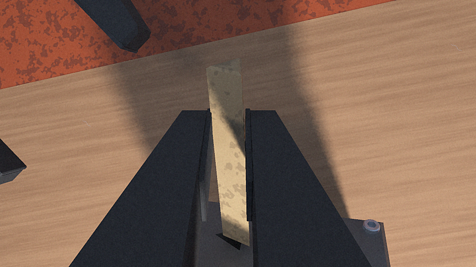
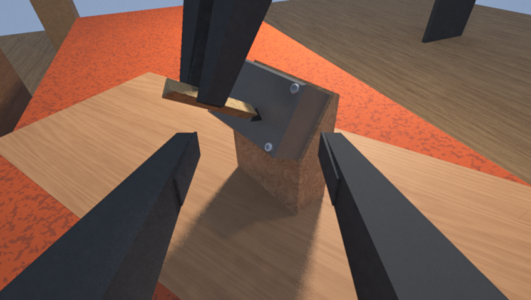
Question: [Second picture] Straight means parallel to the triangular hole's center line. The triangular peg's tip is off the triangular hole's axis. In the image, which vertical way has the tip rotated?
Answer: Down

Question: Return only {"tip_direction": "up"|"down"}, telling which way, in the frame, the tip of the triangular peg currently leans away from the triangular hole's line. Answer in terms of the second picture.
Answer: {"tip_direction": "down"}

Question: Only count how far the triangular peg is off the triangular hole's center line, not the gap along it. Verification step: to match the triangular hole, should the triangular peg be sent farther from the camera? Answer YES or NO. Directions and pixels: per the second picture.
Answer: NO

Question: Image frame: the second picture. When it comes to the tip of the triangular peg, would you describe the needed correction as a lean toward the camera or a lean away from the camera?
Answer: Toward

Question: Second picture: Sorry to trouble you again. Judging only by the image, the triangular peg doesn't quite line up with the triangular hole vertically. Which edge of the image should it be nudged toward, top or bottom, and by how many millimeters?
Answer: Bottom, 1.7 mm

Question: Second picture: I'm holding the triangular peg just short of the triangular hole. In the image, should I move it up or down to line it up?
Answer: down

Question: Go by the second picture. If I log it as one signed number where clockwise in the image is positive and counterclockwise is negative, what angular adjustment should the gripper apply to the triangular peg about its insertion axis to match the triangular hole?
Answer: 10.0°
